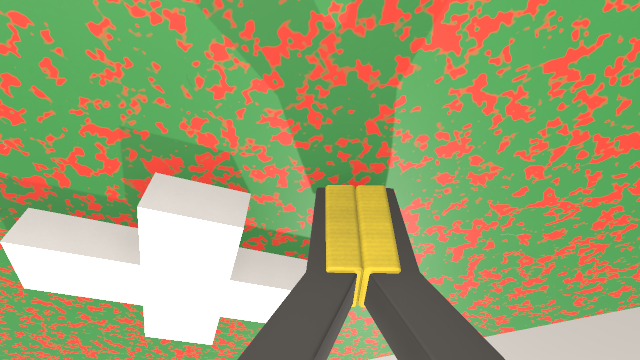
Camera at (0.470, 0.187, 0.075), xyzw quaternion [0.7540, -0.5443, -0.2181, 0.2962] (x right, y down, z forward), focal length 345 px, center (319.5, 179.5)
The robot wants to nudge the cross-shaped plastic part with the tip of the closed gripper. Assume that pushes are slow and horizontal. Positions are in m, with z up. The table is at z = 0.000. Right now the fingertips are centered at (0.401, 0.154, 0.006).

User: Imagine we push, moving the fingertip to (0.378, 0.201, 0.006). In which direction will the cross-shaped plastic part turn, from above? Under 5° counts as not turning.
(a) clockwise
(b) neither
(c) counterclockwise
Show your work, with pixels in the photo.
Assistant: The push goes from (353, 205) to (186, 221).
In the photo, it goes mostly left.
The center of mass is at (189, 276).
The push's line passes above the center of mass.
Pushing left, above the center of mass, turns it counterclockwise.
Answer: c
